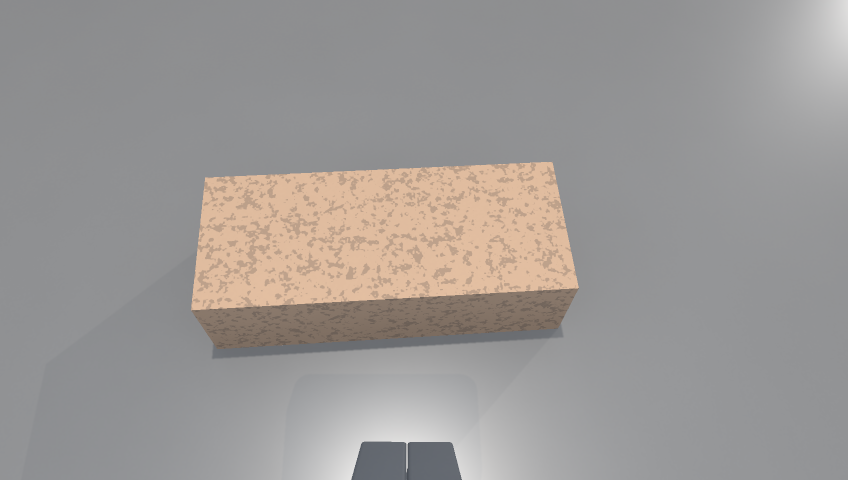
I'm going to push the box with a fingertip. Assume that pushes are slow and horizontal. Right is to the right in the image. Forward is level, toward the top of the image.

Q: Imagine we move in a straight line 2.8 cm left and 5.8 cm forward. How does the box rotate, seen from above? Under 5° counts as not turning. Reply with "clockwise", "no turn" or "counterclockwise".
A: clockwise
